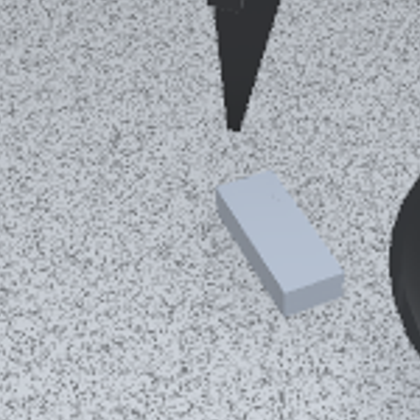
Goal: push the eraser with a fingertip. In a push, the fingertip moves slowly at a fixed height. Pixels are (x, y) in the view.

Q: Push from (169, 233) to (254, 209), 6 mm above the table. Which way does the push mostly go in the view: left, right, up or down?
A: right

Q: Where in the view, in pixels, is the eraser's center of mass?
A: (277, 241)

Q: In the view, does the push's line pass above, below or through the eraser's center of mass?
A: Above it

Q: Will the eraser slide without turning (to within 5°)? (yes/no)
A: no
